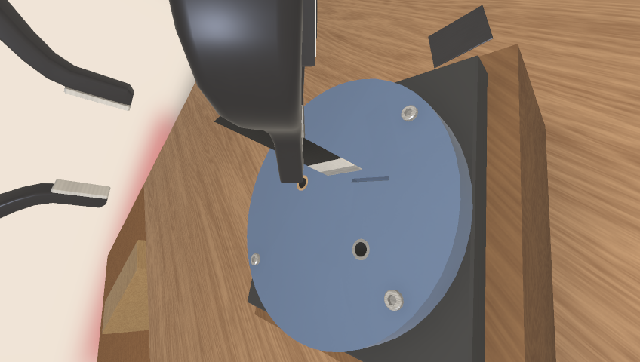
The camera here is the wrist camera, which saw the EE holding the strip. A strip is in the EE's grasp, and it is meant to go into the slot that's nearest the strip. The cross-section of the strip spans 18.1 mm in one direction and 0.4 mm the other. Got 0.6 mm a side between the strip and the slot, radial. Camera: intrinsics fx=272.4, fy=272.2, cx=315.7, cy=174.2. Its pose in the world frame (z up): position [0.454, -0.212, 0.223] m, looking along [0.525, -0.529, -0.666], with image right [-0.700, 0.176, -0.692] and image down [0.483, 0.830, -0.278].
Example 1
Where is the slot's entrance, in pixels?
[368, 179]
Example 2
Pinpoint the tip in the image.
[343, 172]
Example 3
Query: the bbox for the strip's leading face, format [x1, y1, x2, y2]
[328, 169, 361, 175]
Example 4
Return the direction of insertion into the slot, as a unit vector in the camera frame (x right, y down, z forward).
[0.69, 0.28, 0.67]
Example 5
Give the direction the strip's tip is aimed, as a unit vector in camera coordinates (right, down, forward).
[0.77, 0.35, 0.54]
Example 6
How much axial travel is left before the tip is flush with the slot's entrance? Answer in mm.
25.7 mm
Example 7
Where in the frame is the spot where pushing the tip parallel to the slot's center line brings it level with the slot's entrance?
[381, 189]
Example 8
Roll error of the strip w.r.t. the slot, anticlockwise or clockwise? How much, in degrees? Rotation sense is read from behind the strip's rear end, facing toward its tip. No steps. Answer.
0°
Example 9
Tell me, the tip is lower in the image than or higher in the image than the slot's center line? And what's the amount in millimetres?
1.9 mm lower
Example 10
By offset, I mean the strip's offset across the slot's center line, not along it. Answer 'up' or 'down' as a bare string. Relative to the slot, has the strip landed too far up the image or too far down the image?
down
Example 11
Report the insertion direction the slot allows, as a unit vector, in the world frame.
[0.00, 0.00, -1.00]
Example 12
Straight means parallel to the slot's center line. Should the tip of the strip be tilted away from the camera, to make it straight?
Yes
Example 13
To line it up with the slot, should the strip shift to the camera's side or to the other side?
the other side
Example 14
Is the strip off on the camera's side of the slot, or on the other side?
the camera's side
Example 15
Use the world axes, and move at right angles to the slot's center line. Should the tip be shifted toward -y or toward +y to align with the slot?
-y
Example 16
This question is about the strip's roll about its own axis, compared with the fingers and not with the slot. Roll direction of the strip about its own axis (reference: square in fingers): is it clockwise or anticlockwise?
Clockwise
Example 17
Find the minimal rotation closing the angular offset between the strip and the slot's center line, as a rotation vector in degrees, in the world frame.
[-8, -5, 0]
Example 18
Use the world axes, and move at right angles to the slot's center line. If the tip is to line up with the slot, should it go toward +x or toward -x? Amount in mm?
4.0 mm +x
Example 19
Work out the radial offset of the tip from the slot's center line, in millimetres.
8.6
